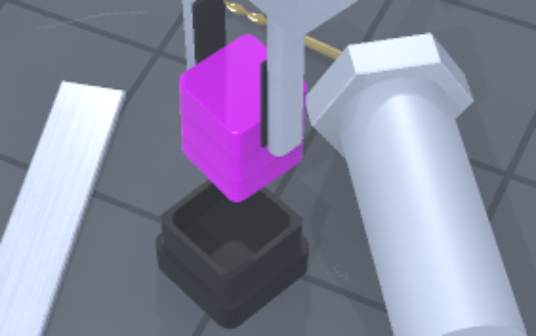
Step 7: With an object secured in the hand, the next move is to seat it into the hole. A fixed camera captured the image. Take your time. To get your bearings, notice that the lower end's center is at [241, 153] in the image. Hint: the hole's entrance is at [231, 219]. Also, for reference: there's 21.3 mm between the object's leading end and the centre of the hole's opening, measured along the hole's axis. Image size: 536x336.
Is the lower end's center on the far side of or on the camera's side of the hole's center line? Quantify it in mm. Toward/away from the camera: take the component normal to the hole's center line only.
Far side, 6 mm
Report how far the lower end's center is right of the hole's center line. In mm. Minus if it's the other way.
+3
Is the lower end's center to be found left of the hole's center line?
No
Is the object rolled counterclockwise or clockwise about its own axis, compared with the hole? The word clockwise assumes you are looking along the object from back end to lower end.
Clockwise
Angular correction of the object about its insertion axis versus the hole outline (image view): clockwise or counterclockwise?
counterclockwise
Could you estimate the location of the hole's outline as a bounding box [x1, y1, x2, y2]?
[166, 167, 296, 274]
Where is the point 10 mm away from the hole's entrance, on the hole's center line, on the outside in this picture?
[230, 197]
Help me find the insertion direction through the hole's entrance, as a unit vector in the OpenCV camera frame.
[0.10, 0.57, 0.81]
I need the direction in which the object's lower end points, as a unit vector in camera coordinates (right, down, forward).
[0.09, 0.56, 0.83]
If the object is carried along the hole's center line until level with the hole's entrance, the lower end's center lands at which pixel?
[242, 201]
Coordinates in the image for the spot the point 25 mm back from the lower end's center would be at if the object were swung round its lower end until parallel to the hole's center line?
[240, 90]
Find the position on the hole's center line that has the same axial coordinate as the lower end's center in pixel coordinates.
[229, 171]
